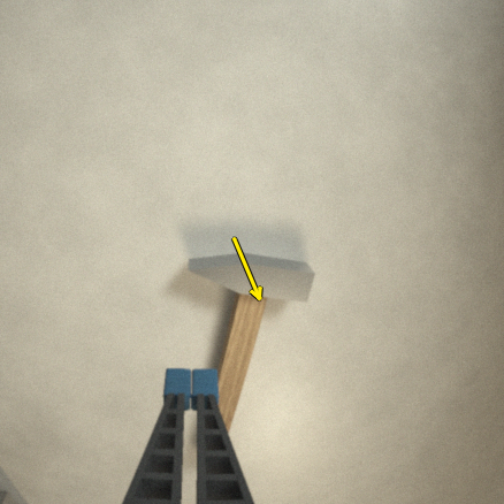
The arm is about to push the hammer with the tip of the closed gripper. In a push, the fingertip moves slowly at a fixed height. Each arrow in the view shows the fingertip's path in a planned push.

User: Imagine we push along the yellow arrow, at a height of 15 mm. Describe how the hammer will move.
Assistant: It slides along with almost no turn.
